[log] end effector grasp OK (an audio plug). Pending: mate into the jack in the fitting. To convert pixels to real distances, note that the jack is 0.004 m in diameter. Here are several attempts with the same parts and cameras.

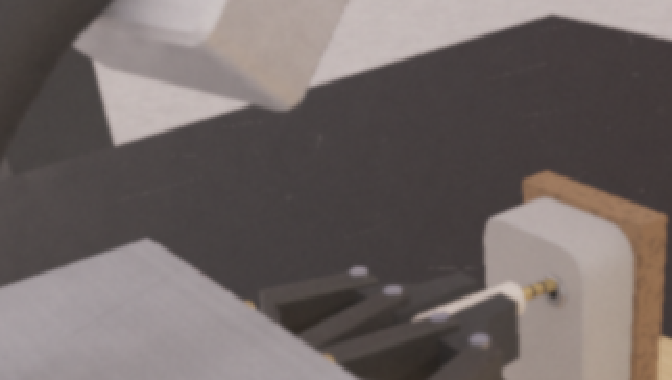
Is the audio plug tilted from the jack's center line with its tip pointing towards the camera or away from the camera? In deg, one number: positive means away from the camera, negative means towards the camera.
1
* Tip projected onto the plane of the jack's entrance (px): (554, 282)

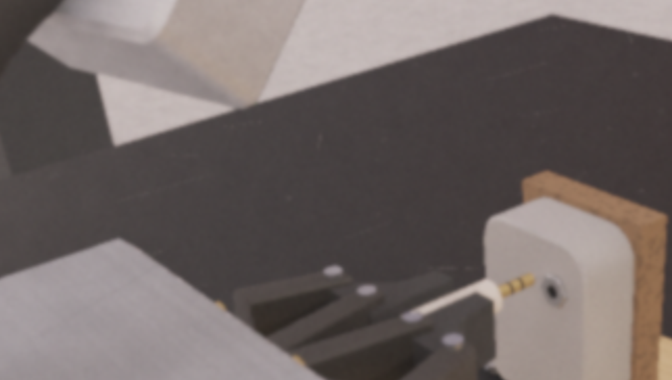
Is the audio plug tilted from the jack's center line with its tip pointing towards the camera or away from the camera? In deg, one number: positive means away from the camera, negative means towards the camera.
0
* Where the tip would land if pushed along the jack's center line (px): (552, 269)

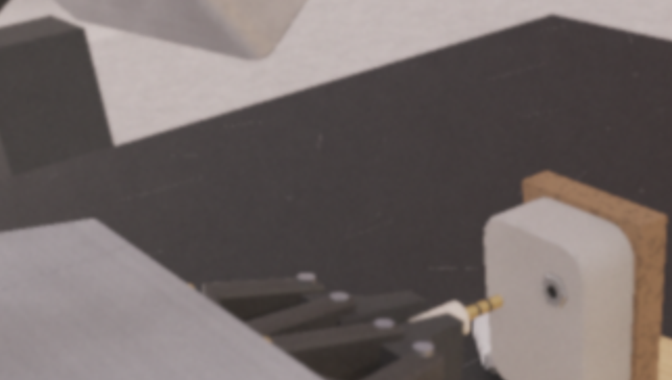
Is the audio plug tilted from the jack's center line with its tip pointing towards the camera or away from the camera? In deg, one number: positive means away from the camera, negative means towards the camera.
1
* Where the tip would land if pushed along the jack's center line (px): (545, 280)

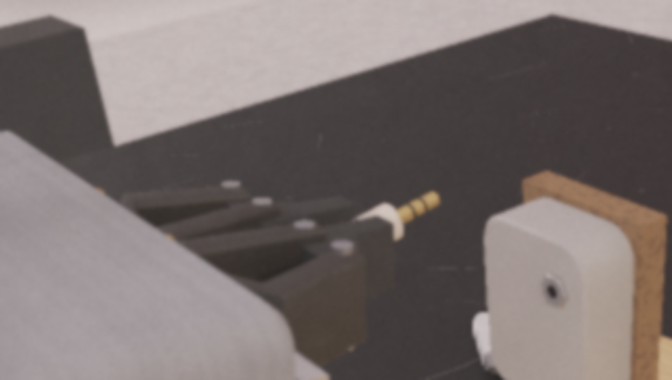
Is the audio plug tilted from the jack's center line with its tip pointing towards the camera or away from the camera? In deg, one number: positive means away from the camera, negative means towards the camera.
-3
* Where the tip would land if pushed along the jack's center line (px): (514, 168)

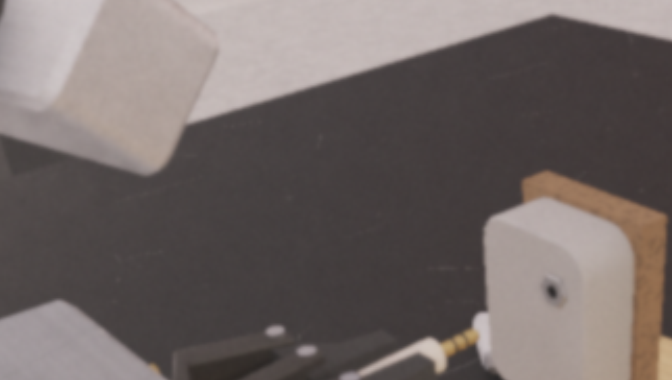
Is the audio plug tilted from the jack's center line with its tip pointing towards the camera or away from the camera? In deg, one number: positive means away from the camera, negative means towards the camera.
0
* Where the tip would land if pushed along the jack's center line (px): (552, 299)

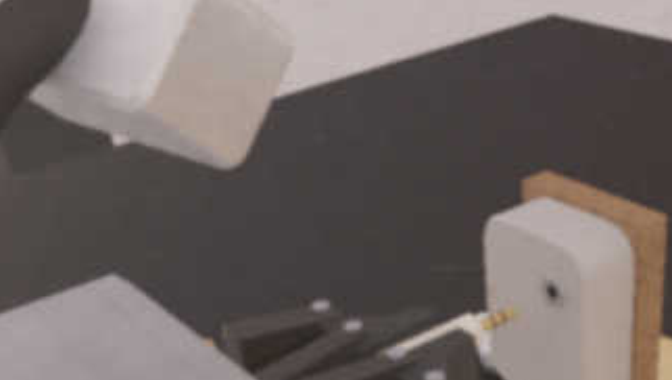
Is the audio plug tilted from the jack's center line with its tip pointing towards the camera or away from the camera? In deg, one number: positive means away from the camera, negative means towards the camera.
0
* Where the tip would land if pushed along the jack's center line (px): (539, 300)

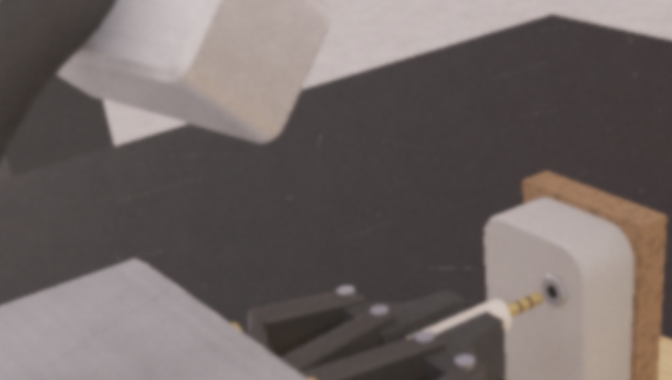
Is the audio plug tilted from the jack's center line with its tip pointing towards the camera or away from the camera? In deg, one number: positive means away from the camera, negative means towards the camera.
0
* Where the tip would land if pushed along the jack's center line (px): (552, 291)

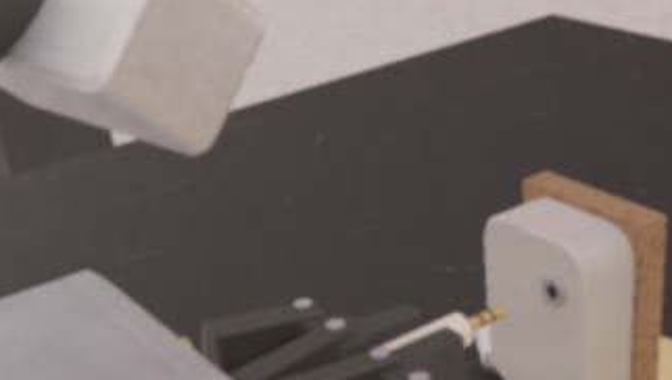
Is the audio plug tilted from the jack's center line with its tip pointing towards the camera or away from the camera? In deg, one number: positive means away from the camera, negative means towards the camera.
0
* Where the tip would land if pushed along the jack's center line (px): (552, 287)
